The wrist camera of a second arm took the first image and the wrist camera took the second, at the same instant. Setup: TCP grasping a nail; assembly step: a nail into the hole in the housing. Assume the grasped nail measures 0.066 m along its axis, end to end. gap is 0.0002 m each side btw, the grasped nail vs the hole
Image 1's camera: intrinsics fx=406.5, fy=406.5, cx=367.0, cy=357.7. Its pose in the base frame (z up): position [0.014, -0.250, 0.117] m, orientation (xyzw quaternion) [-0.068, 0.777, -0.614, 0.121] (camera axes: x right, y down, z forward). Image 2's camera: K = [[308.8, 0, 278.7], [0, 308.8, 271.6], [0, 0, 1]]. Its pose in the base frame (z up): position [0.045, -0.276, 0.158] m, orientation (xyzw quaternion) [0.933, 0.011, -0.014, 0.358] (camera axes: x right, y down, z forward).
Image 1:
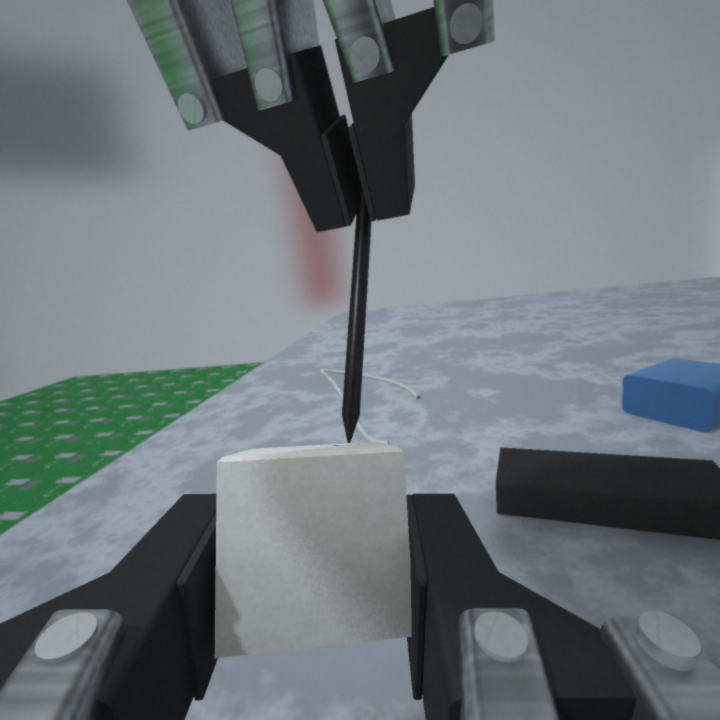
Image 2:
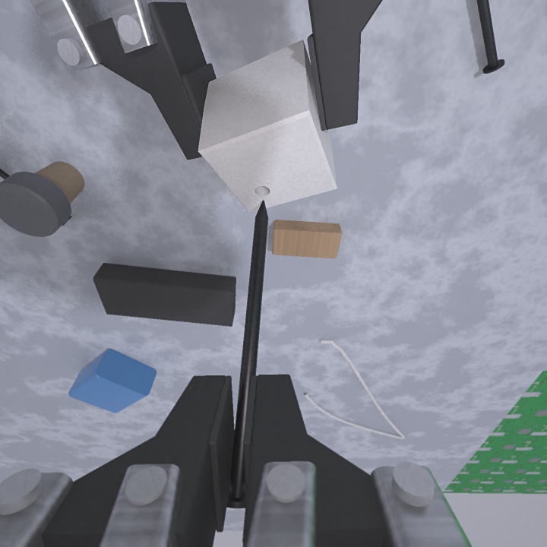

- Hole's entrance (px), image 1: (342,445)
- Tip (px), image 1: (348,443)
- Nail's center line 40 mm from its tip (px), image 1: (361,249)
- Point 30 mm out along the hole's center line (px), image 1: (336,282)
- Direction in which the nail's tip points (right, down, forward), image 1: [-0.06, 0.96, -0.26]
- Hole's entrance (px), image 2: (262,191)
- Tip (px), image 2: (263,200)
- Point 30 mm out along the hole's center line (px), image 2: (261,304)
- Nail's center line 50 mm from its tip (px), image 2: (244,409)
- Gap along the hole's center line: 0 mm
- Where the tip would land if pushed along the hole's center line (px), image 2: (263,200)
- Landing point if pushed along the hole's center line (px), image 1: (348,444)
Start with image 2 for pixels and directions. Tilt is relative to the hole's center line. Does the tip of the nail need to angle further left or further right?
Further left
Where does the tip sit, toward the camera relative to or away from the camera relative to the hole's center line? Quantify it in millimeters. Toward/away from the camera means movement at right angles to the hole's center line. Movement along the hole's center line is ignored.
Away, 3 mm
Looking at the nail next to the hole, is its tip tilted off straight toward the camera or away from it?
Its tip is tilted off toward the camera.
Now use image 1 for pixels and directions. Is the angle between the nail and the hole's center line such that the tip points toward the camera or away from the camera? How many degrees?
Toward, 5°
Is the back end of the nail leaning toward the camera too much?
No
